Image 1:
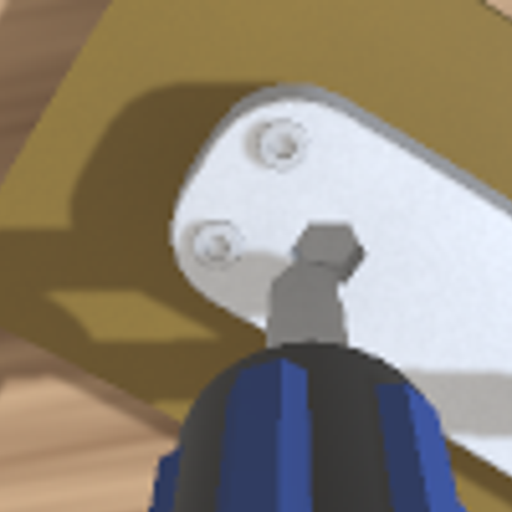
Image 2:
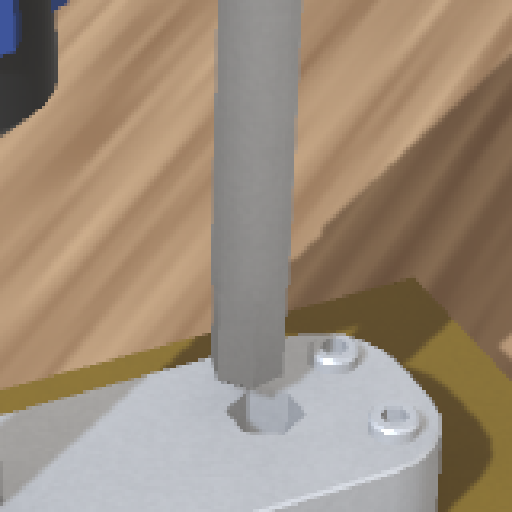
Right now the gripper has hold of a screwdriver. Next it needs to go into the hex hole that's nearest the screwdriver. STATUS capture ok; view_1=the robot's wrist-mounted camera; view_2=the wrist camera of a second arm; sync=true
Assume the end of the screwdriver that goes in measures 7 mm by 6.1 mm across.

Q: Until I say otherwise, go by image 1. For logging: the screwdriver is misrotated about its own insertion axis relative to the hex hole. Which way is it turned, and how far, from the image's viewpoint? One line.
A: clockwise 17 degrees
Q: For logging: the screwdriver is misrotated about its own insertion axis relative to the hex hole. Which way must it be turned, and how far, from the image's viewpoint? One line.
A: counterclockwise 17 degrees
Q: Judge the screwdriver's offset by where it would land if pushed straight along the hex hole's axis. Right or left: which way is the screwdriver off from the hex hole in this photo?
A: It's off to the left.
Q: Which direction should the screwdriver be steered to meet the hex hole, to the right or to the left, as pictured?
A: It should be steered to the right.
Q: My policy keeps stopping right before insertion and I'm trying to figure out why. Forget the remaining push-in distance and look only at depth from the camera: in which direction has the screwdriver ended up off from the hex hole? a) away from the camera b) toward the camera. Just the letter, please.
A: a
